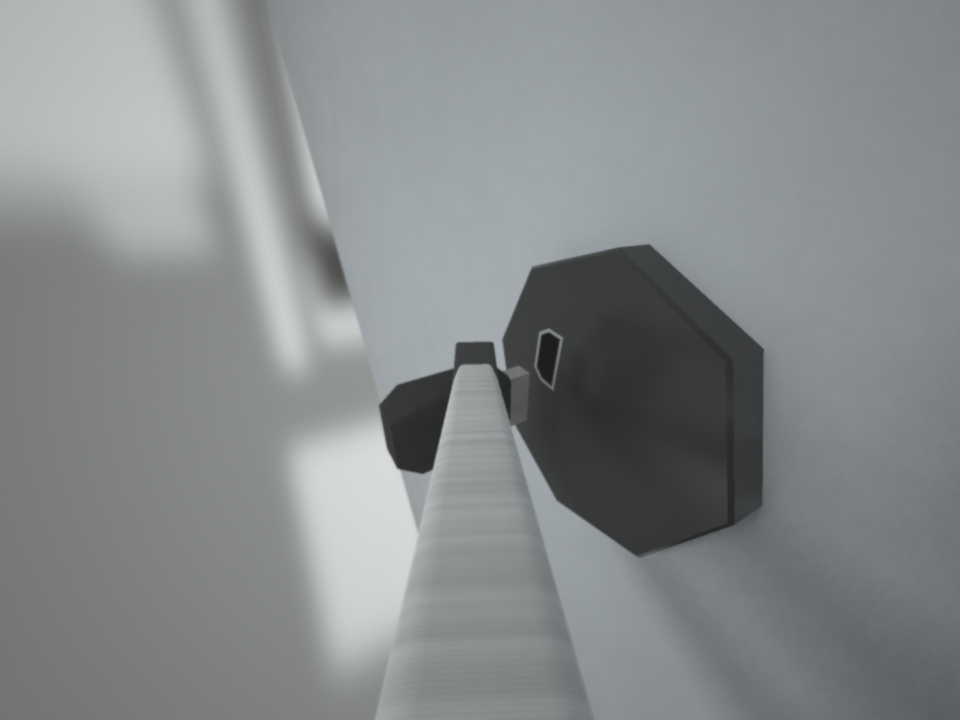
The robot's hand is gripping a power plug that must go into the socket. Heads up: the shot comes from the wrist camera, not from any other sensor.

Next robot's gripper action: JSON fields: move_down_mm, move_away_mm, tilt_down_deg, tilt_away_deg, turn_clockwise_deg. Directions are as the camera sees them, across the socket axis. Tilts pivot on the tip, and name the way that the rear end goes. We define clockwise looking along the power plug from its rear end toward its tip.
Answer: {"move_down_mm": -8.0, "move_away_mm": -2.3, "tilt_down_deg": -3, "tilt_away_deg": 0, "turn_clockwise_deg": 4}
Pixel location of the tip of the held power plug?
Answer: x=520, y=390
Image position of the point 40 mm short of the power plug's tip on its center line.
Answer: x=398, y=433
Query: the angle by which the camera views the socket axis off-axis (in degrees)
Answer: 54°
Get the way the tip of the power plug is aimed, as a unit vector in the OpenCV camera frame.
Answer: [0.86, -0.25, 0.44]
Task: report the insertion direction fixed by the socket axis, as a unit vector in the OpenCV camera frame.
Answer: [0.88, -0.21, 0.43]
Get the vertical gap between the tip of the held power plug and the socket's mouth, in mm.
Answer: 12 mm
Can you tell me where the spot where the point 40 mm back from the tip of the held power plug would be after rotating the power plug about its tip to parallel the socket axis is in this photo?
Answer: x=396, y=427
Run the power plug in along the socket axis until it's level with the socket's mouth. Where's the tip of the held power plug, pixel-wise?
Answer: x=549, y=381
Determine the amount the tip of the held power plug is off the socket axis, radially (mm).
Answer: 8 mm
